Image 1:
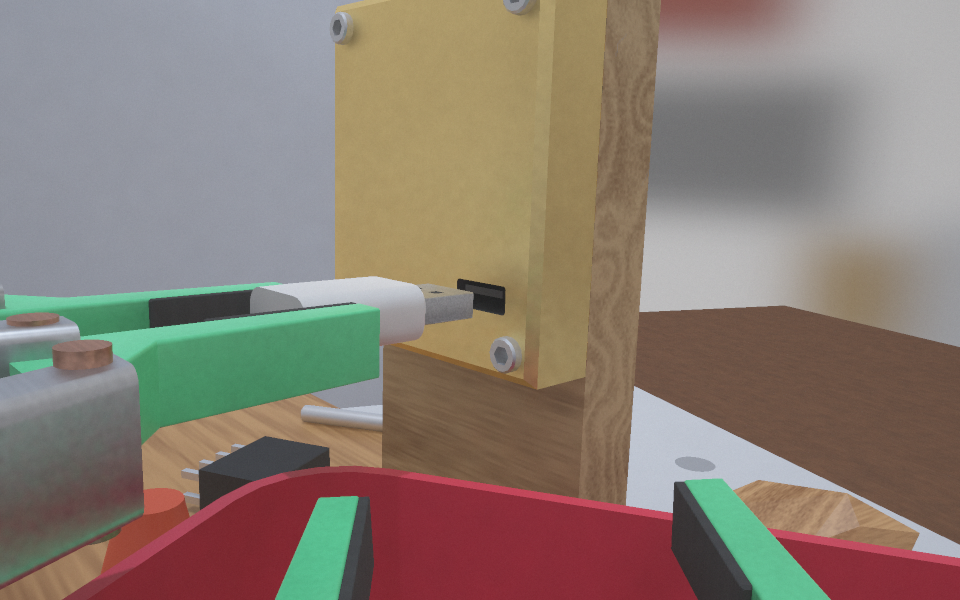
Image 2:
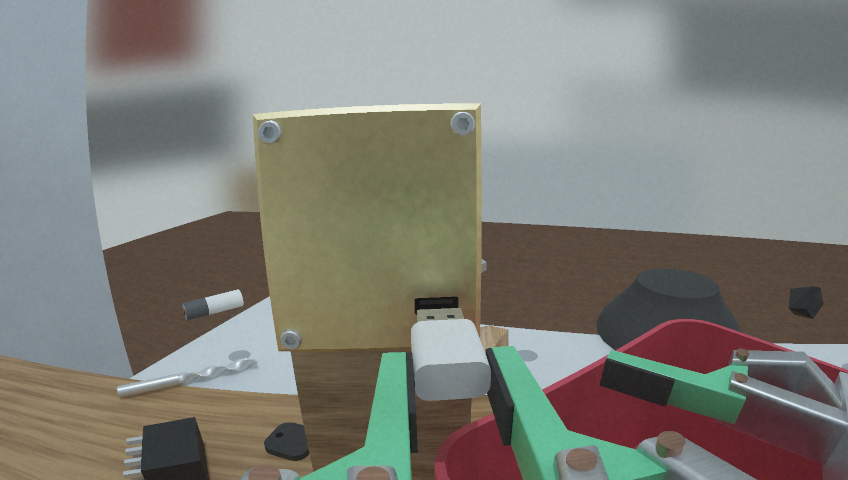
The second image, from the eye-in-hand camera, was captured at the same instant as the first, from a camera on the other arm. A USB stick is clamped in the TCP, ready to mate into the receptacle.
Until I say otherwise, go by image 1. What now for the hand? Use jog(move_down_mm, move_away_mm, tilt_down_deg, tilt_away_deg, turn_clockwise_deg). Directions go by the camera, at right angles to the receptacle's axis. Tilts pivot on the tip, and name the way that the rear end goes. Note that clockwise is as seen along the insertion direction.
jog(0.0, 0.1, 0, 0, 0)
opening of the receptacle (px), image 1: [480, 296]
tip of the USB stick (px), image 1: [450, 300]
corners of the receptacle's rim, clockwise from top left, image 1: [457, 278], [505, 287], [504, 316], [456, 305]
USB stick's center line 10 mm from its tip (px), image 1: [405, 305]
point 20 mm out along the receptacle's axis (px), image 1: [392, 307]
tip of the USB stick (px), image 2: [438, 316]
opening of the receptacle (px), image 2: [436, 305]
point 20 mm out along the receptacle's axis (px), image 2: [442, 336]
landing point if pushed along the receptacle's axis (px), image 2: [436, 305]
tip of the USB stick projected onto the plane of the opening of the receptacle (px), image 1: [480, 296]
